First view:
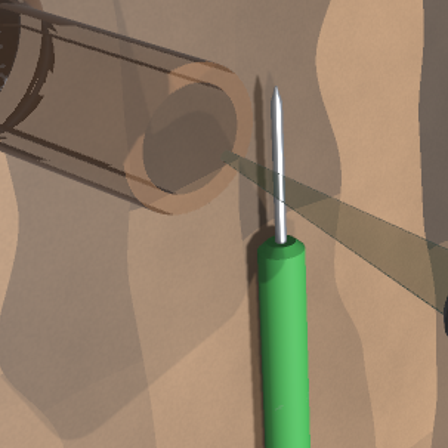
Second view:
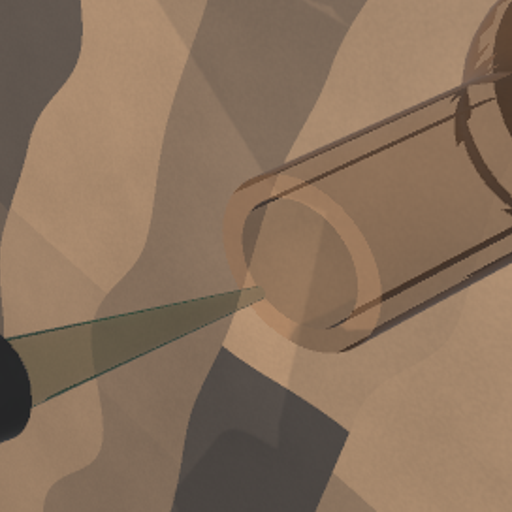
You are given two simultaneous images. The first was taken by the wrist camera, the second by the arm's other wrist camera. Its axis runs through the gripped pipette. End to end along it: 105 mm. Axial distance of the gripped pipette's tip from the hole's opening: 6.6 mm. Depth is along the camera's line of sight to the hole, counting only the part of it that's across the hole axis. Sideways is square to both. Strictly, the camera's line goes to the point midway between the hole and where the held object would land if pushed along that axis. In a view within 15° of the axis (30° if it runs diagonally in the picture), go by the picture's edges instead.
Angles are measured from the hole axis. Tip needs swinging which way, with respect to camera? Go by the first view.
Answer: Away from the camera.
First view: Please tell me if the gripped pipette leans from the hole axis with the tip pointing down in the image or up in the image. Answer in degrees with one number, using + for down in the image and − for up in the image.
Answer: -8.3
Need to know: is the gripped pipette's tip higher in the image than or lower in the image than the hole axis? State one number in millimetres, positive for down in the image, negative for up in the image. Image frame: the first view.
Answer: +0.6
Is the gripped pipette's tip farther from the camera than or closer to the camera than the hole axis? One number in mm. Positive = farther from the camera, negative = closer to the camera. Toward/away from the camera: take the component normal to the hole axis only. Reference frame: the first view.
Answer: -0.8
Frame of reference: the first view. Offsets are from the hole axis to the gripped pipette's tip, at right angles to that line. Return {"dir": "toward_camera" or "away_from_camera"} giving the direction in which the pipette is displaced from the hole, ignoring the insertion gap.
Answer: {"dir": "toward_camera"}
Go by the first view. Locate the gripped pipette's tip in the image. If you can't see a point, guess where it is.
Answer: [224, 155]
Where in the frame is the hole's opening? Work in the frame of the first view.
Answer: [191, 138]
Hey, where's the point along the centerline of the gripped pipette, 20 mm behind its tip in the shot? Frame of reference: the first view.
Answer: [357, 230]
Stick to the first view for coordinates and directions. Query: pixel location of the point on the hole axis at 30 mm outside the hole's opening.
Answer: [389, 206]
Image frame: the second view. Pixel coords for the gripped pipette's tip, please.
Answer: [259, 292]
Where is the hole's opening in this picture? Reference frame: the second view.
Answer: [297, 263]
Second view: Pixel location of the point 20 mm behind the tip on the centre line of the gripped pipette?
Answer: [118, 339]
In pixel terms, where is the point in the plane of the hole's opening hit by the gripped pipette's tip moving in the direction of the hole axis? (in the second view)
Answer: [305, 269]
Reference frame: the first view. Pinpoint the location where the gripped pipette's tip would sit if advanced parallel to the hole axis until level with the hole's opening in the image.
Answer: [184, 141]
